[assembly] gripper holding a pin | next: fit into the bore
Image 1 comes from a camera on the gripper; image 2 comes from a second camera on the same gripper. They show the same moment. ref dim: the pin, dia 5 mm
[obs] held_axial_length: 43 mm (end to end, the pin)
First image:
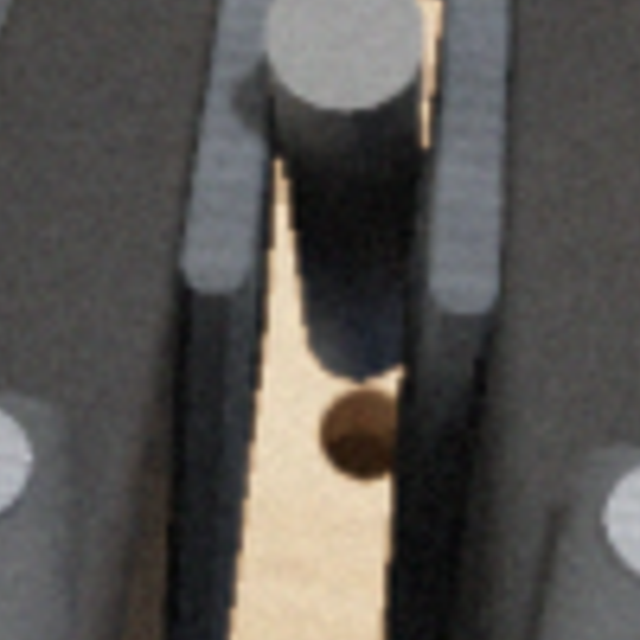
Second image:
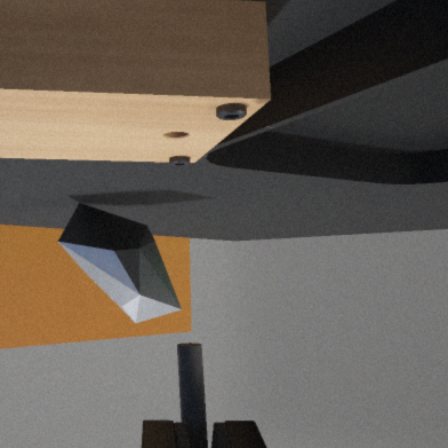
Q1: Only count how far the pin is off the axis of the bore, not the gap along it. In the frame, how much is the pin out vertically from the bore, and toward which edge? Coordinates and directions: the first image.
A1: 3.3 mm, toward the bottom edge
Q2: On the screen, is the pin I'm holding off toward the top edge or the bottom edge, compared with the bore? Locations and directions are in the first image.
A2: bottom
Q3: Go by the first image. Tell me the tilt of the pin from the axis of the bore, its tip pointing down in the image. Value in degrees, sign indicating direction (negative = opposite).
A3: 0
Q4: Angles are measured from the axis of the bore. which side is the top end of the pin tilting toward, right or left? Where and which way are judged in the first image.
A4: left
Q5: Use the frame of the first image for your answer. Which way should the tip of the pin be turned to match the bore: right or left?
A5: Left
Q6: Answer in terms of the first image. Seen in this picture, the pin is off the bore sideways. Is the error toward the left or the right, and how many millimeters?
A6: Toward the left, 1.6 mm
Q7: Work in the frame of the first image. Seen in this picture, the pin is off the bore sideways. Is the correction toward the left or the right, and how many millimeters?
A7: Toward the right, 1.6 mm
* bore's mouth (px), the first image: x=366, y=434
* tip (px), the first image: x=359, y=328
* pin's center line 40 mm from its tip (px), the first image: x=346, y=58
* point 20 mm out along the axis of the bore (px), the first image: x=378, y=368
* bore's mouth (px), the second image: x=176, y=135
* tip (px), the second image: x=189, y=344
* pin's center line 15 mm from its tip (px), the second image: x=193, y=423
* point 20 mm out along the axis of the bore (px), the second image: x=177, y=223
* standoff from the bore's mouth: 44.9 mm
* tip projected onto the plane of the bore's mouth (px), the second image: x=184, y=131
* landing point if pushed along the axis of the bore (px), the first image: x=338, y=487
